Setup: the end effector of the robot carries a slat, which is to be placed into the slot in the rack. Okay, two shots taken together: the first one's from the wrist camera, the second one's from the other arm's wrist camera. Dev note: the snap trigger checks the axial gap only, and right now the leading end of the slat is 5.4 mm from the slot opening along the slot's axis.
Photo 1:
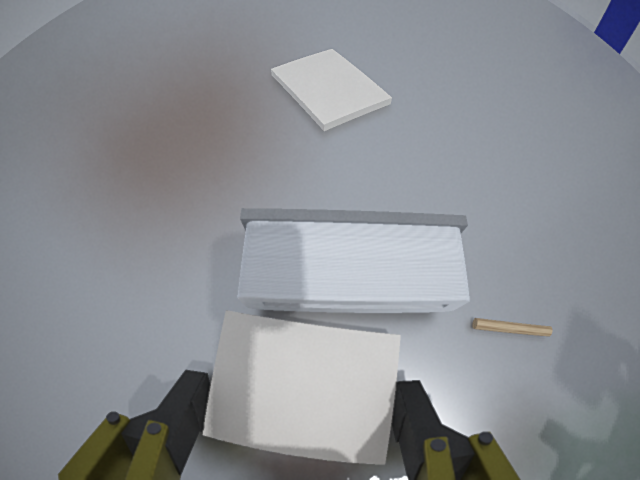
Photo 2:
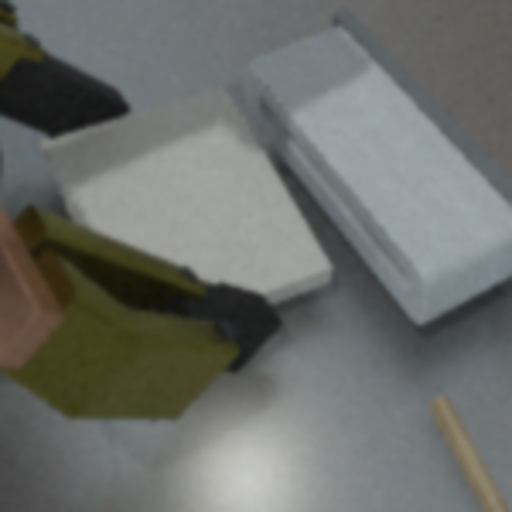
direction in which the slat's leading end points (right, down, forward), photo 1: [0.14, -0.90, 0.41]
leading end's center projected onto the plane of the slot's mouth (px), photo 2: (294, 169)
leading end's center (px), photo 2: (275, 177)
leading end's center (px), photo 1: (312, 325)
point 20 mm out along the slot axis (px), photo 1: (357, 364)
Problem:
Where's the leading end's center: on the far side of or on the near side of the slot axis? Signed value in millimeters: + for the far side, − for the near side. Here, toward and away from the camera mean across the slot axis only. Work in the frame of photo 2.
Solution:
16.7
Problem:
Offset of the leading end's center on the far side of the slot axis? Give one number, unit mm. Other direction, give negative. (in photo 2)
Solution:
16.7
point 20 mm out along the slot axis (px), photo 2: (253, 221)
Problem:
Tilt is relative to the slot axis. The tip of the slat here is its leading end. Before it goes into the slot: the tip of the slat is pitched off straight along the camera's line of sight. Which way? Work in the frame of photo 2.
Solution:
Toward the lens
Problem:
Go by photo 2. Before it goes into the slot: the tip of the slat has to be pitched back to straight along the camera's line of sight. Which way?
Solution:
Away from the lens
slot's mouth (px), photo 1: (357, 306)
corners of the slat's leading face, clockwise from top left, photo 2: (225, 86), (332, 267), (332, 281), (226, 100)
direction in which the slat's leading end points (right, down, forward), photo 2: [0.88, -0.30, 0.37]
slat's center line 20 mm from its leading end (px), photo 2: (198, 204)
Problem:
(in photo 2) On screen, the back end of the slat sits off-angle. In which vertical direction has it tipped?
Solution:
Up
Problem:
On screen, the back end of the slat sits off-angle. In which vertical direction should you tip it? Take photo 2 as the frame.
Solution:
Down
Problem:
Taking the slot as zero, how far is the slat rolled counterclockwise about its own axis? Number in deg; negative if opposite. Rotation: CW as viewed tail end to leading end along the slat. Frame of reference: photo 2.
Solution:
0.0
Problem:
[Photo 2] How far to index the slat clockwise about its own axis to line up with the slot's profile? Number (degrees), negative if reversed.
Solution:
0.0
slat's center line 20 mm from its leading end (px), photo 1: (303, 379)
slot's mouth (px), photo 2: (328, 186)
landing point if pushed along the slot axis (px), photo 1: (312, 311)
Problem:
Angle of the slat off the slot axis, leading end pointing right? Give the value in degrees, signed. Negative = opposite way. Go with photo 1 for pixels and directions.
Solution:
6.4
